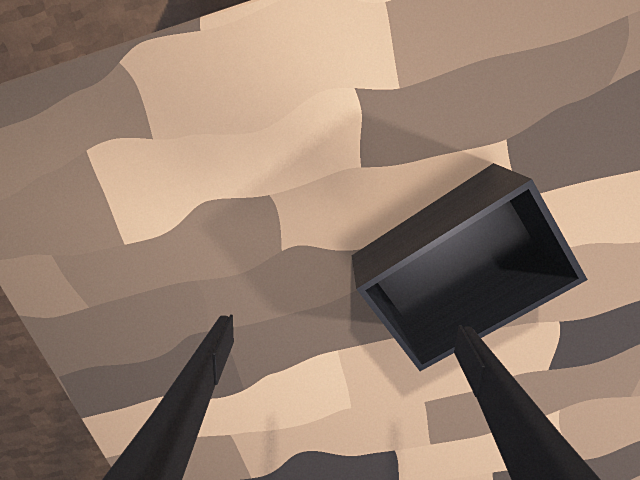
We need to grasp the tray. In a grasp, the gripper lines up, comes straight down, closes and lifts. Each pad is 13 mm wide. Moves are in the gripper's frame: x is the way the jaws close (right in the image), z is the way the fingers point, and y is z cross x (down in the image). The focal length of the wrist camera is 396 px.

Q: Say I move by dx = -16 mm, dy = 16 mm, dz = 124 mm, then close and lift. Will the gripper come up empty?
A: Yes.
